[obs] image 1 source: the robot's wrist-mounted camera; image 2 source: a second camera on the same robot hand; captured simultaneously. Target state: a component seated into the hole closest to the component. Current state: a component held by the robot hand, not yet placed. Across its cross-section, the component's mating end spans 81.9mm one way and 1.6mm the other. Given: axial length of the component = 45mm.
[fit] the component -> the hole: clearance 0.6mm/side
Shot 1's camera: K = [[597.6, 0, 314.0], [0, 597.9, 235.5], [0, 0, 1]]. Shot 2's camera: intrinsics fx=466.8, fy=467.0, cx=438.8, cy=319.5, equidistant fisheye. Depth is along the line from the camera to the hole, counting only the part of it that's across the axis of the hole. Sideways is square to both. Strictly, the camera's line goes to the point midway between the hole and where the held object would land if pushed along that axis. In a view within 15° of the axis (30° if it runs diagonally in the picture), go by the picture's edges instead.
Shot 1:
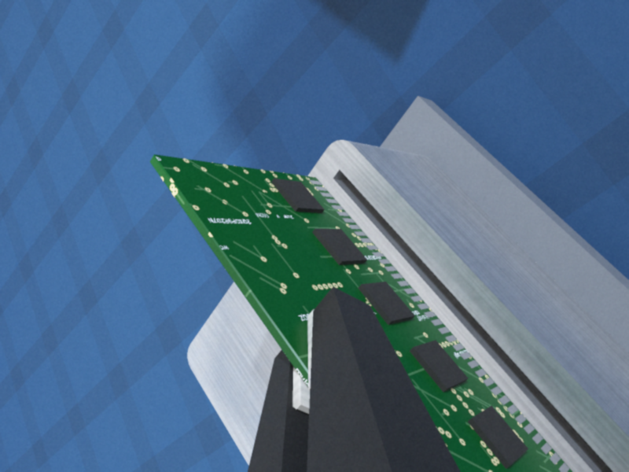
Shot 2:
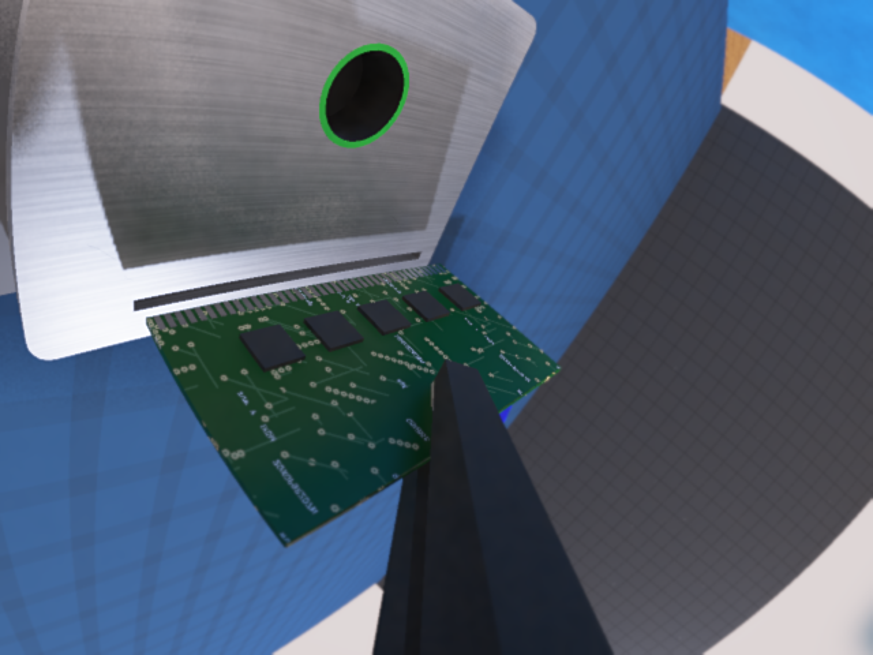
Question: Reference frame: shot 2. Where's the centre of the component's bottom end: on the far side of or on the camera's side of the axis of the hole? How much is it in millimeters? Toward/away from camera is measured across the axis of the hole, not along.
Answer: 1.5 mm to the camera's side
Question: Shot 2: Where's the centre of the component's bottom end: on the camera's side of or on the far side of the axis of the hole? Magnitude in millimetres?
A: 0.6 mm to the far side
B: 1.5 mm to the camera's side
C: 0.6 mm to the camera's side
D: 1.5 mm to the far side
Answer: B
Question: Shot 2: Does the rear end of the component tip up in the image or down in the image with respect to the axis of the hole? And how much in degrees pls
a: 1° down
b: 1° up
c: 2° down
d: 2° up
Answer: c
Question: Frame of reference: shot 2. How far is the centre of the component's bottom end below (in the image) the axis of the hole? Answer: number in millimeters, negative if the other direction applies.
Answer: -1.0
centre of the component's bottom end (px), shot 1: [435, 319]
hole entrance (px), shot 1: [456, 307]
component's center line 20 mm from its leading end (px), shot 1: [383, 332]
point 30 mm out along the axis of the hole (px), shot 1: [374, 327]
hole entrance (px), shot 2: [307, 273]
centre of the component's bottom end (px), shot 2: [325, 284]
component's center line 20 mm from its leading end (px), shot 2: [383, 344]
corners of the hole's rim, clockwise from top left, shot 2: [137, 299], [420, 251], [416, 259], [136, 311]
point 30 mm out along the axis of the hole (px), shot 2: [393, 355]
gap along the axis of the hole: 7.2 mm
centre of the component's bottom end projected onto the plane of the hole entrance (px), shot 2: [307, 267]
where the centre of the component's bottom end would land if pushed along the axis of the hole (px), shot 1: [452, 315]
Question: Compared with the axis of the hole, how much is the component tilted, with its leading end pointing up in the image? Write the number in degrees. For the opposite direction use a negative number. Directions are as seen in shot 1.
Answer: 0
